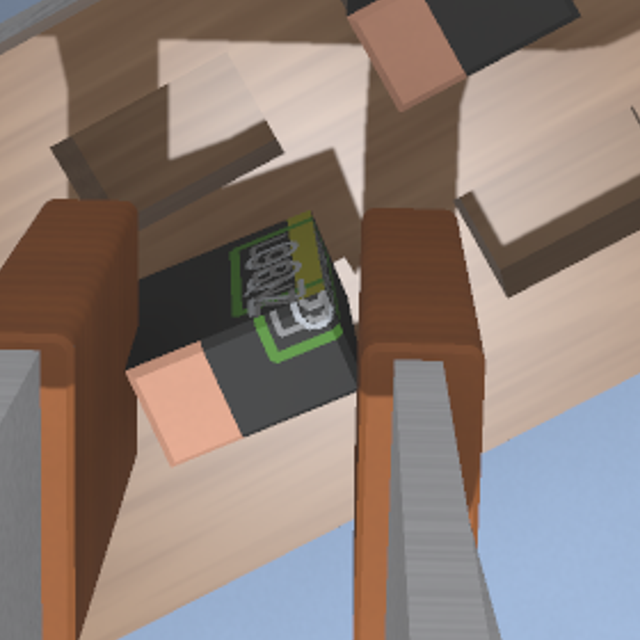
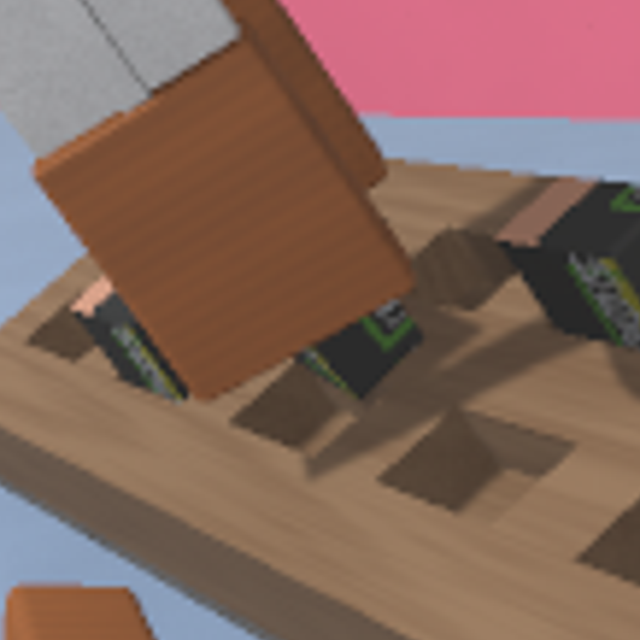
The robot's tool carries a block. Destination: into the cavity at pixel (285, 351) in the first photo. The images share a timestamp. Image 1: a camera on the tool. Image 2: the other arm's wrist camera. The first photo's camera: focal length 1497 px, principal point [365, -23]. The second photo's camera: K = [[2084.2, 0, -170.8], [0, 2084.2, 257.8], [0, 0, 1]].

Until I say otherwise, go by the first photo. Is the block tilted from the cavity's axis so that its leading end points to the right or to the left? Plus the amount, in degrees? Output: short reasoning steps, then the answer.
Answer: Leading end at [242, 286]
20 mm back along its center line: [247, 376]
If it were straight, that would be at [225, 365]
The difference has a component of 23.4 px to the right
At about 10.87 px/mm, that's 23.4 / 10.87 = 2.2 mm
Its back end leans asin(2.2 / 20) = 6° that way, so its leading end points to the left
=> 6 deg left
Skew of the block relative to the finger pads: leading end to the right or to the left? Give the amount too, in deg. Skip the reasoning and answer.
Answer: 6 deg left
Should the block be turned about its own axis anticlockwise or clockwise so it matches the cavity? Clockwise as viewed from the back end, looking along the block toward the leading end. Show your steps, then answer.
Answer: Across its leading end, its midline runs from [162, 318] to [322, 253]
Matched to the cavity, that would run from [167, 327] to [317, 244]
So it's rolled about 7° clockwise
=> anticlockwise
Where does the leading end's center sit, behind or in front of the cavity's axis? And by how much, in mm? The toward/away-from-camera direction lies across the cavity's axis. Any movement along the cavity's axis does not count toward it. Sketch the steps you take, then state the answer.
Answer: The first photo: leading end at [242, 286], cavity at [285, 351]
The second photo: leading end at [355, 348], cavity at [306, 405]
Let g be the gap along the axis, d the offset away from the first photo's camera, and s the offset to the right in the first photo
s ≈ -5.6 mm
In the first photo it looks -6.1 mm out along the axis: 0.4 g + 0.92 d + 0.04 s = -6.1
In the second photo it looks 2.3 mm out along the axis: 0.9 g + 0.16 d - 0.41 s = 2.3
Solving: g = 1.2 mm, d = -6.9 mm
=> 6.9 mm in front
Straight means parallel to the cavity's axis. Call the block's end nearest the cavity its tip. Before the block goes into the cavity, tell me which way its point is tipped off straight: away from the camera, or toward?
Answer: Toward
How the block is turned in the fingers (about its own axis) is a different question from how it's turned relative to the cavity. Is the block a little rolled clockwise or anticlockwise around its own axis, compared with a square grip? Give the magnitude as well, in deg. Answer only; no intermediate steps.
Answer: 23 deg anticlockwise
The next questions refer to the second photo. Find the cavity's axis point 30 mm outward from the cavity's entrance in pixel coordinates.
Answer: [165, 209]
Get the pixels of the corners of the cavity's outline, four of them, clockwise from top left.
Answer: [226, 422], [299, 357], [392, 386], [313, 457]
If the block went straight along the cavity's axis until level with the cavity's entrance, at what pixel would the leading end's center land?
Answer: [360, 356]
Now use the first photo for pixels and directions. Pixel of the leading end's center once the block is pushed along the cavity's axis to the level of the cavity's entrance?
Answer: [243, 281]
